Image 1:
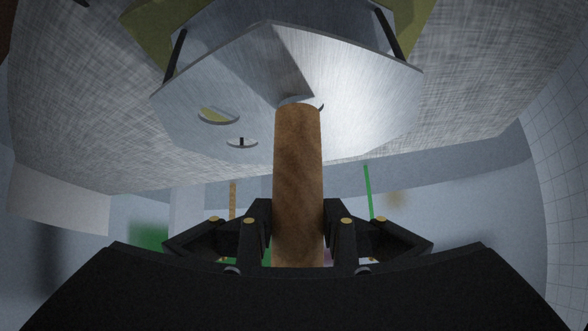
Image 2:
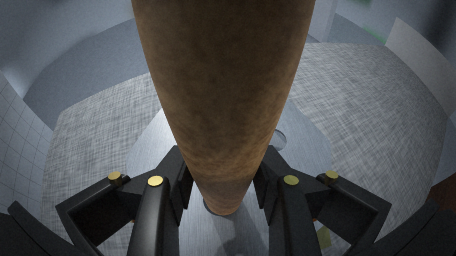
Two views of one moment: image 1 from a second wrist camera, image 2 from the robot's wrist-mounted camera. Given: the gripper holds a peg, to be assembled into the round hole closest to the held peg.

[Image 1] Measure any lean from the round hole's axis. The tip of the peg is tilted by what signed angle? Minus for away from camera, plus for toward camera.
-3°

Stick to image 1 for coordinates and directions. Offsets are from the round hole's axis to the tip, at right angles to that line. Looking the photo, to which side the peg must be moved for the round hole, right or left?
Right

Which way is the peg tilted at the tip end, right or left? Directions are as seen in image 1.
Right

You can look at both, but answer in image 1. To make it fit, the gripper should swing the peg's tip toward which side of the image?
Left

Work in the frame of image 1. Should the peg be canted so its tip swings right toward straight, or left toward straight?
Left
